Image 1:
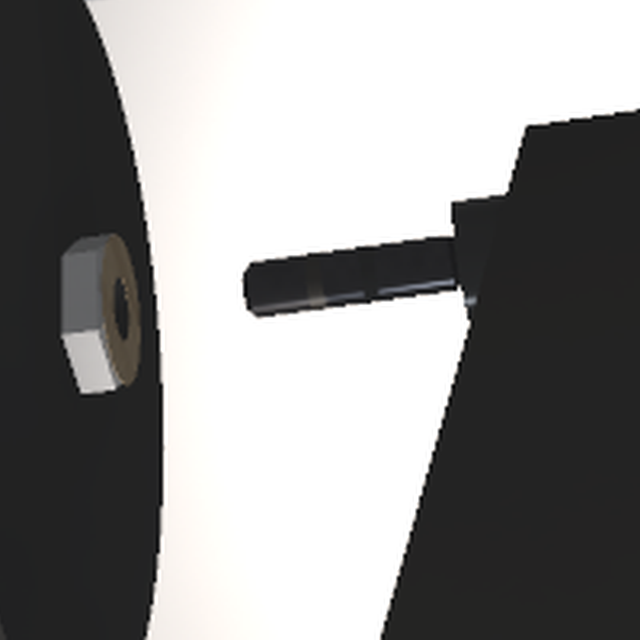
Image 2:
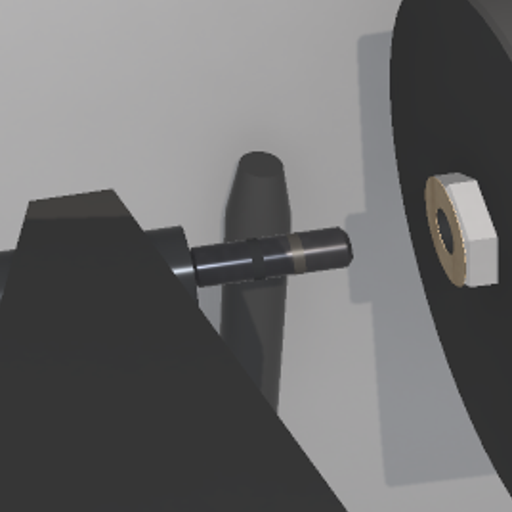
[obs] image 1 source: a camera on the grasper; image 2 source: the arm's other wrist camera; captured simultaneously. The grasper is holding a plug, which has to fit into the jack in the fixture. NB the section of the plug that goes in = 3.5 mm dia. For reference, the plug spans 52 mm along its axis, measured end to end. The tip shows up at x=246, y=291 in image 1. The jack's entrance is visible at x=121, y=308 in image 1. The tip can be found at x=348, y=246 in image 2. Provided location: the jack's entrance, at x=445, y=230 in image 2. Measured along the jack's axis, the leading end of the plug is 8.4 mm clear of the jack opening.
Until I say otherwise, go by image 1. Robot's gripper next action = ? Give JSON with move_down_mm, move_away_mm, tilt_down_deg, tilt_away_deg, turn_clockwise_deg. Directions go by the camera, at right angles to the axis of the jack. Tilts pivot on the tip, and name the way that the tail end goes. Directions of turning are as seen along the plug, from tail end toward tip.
{"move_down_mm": 0.0, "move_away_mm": 0.1, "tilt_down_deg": 0, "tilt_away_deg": 0, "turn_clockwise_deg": 0}
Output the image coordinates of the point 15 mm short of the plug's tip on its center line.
x=476, y=259
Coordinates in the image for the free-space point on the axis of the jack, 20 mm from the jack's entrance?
x=424, y=266
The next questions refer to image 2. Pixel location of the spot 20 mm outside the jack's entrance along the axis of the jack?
x=215, y=263
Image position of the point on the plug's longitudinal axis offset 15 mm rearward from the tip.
x=178, y=269
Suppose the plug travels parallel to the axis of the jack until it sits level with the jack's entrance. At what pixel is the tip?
x=445, y=232
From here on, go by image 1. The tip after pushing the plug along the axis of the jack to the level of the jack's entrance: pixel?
x=120, y=308
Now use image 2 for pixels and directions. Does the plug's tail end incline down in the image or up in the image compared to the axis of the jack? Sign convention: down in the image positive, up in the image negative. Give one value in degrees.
0
